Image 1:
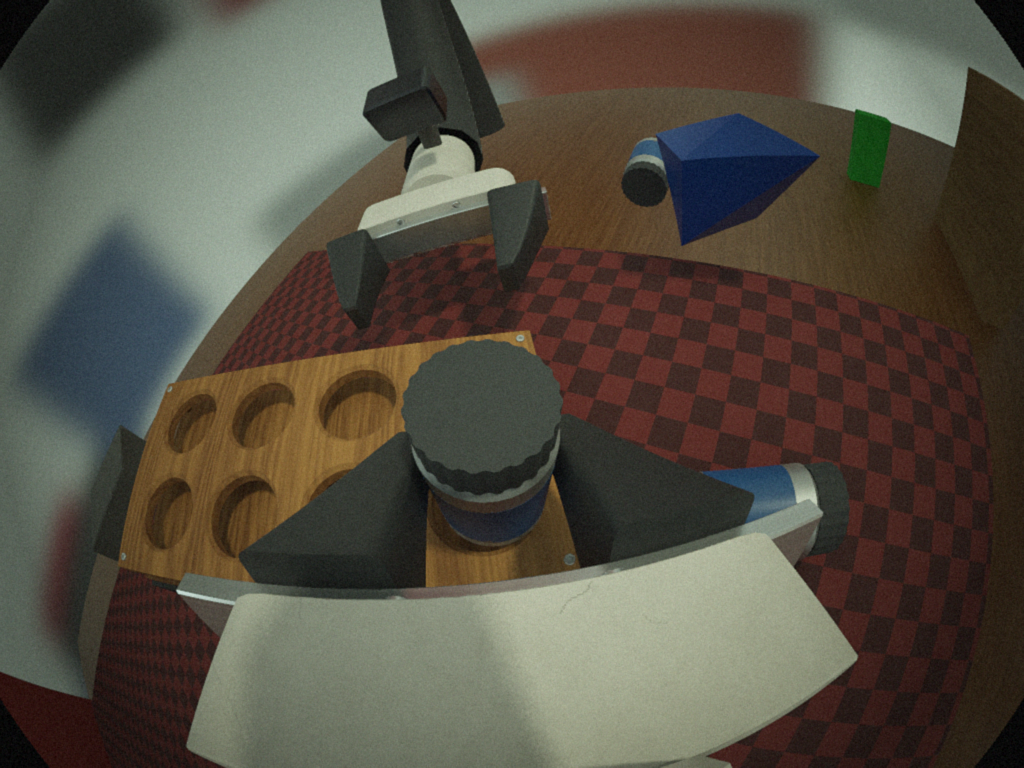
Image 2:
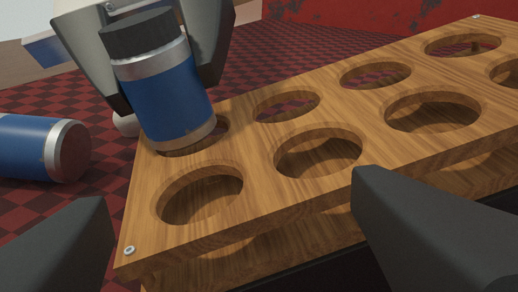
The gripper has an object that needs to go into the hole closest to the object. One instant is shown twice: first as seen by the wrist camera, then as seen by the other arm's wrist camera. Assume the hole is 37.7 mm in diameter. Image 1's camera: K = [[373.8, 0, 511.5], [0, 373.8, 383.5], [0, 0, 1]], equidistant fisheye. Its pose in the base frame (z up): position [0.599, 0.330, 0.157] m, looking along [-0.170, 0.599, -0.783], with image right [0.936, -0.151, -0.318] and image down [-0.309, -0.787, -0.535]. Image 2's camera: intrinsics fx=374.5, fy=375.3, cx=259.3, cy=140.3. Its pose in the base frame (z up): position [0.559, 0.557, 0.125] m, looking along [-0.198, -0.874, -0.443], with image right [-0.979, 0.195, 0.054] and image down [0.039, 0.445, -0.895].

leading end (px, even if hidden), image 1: (492, 497)
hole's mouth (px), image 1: (482, 500)
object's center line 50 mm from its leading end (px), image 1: (484, 425)
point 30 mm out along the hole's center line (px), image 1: (475, 465)
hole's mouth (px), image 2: (193, 134)
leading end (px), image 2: (185, 134)
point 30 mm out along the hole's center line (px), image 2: (171, 82)
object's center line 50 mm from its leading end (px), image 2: (145, 42)
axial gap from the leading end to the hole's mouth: 1.6 mm
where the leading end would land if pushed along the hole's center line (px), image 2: (186, 136)
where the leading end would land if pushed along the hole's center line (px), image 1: (493, 499)
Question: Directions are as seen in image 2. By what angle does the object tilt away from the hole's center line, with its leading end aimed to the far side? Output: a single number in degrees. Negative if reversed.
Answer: 0.0
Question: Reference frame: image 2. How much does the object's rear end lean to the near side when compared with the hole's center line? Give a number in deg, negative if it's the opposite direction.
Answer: 0.0
